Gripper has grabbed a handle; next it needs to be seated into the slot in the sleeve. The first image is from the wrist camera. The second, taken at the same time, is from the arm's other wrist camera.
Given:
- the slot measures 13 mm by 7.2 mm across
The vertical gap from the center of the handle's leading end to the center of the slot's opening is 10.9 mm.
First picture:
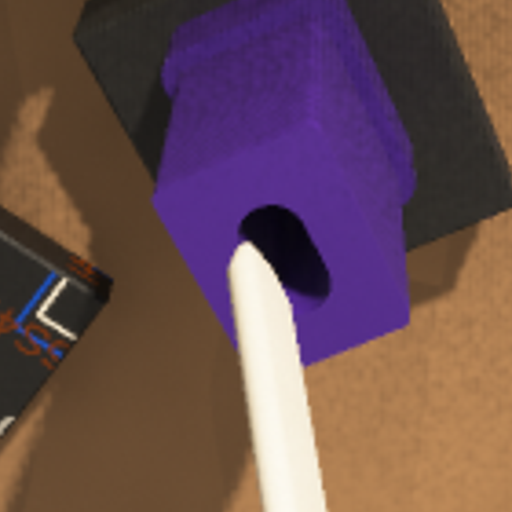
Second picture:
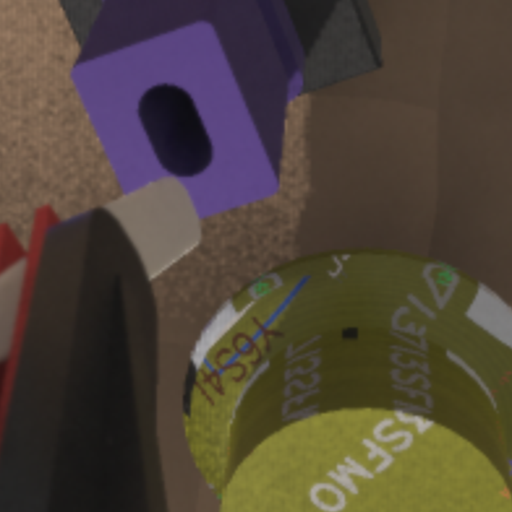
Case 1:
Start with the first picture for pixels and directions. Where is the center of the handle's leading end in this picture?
[254, 261]

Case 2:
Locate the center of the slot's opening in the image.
[284, 260]

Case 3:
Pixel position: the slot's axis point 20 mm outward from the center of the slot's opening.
[280, 352]

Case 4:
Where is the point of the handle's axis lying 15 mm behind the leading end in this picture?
[272, 374]

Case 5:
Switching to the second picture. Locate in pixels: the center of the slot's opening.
[175, 131]

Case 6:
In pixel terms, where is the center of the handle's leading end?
[185, 207]

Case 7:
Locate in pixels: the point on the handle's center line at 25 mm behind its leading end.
[133, 239]

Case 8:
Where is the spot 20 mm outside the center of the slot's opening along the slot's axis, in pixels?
[157, 200]

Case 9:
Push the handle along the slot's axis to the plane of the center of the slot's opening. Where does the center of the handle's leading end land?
[194, 169]

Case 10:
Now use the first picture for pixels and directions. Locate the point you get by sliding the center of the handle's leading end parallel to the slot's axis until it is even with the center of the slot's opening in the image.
[258, 215]

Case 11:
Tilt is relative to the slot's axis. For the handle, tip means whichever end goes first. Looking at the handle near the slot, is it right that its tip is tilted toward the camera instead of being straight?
Yes

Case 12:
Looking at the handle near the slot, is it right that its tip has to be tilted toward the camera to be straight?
No

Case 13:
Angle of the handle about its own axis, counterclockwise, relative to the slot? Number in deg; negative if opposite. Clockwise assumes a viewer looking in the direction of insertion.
5

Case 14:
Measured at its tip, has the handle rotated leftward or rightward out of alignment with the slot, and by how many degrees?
Leftward, 9°

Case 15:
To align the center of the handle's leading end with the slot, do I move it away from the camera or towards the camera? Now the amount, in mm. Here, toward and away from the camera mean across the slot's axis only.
4.8 mm away

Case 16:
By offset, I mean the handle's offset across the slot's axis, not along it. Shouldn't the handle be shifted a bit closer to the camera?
No

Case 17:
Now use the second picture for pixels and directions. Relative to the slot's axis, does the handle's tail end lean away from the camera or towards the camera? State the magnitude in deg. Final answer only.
16° towards

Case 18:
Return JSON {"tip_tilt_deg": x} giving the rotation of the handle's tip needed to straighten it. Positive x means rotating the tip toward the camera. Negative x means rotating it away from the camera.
{"tip_tilt_deg": 16}
